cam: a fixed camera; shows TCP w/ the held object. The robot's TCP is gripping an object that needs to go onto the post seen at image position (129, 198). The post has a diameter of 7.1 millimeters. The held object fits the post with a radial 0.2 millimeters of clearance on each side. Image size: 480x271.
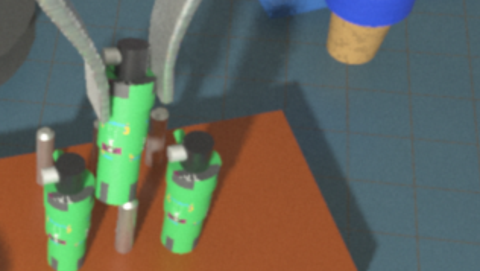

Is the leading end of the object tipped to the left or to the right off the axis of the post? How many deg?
Left, 1°
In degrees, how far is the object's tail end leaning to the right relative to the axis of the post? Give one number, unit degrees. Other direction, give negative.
1
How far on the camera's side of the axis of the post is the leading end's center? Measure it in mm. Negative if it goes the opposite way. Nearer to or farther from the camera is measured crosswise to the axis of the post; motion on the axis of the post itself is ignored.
6.8
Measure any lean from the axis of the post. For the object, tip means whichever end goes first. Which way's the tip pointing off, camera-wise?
Toward the camera.
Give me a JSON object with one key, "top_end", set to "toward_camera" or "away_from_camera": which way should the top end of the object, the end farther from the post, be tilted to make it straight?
{"top_end": "toward_camera"}
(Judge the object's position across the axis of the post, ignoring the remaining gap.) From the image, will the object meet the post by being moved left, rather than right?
No
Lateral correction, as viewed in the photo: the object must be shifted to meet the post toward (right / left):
Right
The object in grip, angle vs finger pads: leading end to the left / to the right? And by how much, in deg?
Left, 15°
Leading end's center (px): (115, 195)
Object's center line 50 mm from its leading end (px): (130, 68)
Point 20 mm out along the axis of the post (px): (133, 164)
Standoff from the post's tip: 10.0 mm
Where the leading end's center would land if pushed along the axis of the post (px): (113, 211)
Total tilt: 21°
